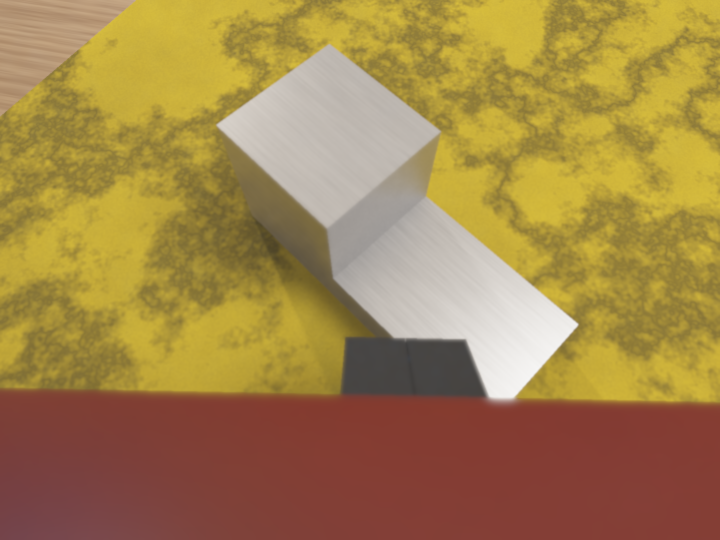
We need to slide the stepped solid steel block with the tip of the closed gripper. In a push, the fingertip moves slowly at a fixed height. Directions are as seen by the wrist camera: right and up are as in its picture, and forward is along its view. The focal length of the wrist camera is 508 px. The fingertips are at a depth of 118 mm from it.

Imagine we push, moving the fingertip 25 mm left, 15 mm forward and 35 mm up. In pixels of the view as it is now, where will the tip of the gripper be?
(303, 220)

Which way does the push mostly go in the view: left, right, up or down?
up

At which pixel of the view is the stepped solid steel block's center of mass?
(369, 221)

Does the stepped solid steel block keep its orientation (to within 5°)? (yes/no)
no

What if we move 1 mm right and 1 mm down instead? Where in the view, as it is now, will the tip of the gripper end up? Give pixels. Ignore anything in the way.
(409, 365)
